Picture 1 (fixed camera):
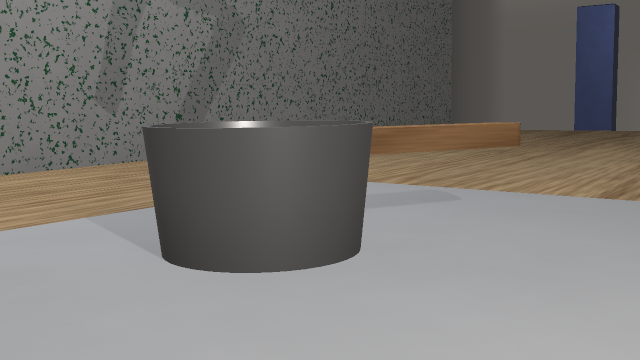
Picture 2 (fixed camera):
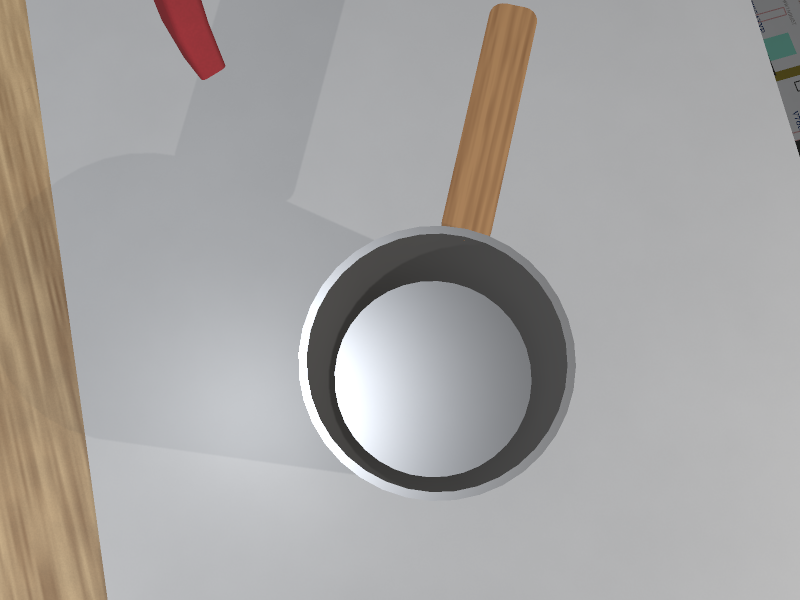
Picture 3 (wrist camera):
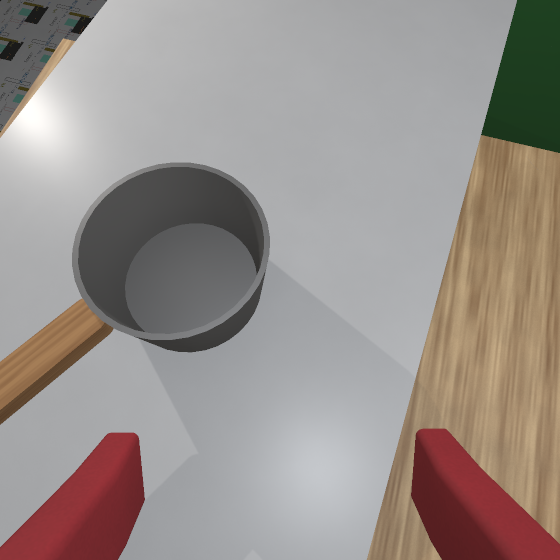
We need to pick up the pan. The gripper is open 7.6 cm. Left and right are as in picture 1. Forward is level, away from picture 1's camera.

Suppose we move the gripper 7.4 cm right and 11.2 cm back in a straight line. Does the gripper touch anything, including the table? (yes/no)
no
